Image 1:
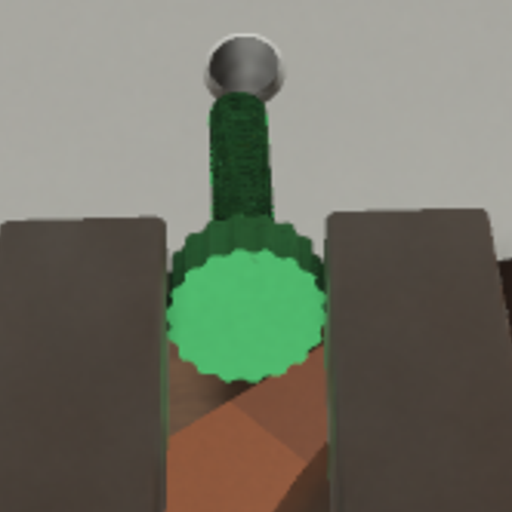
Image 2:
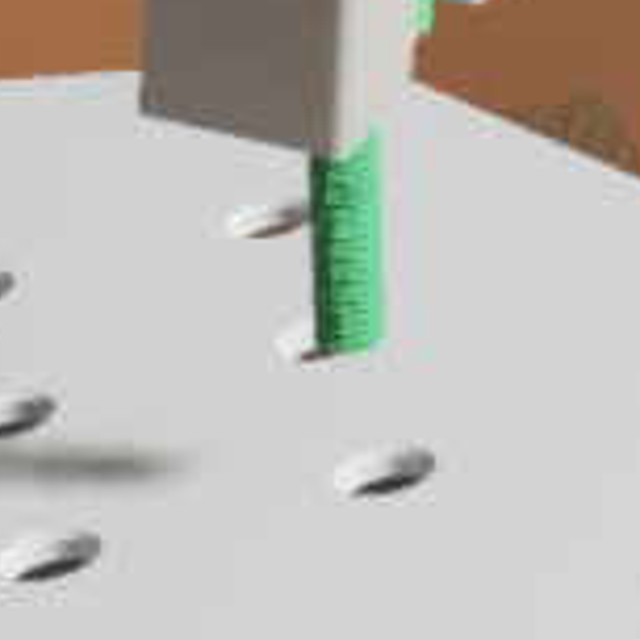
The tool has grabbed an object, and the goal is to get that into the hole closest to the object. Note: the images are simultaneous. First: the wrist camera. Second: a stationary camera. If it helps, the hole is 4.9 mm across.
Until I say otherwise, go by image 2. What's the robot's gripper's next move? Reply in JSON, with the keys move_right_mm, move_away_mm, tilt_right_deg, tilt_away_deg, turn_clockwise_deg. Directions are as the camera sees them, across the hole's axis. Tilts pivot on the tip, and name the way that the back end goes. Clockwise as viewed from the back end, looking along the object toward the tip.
{"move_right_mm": 0.6, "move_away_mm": 0.2, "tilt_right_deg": -7, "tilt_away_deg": 2, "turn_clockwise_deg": 0}
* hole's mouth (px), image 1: [244, 71]
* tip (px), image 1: [238, 115]
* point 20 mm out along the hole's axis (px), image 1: [245, 200]
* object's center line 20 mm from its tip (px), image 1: [245, 292]
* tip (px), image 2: [349, 339]
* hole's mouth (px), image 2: [384, 471]
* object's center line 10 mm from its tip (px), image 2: [344, 172]
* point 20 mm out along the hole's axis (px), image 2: [325, 139]
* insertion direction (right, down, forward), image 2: [0.11, 0.94, 0.33]
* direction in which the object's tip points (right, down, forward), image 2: [-0.03, 0.94, 0.34]
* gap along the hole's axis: 8.3 mm
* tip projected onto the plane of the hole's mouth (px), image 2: [374, 474]
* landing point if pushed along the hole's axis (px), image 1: [237, 65]
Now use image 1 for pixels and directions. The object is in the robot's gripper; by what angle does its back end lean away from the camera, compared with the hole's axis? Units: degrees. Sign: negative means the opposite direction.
7
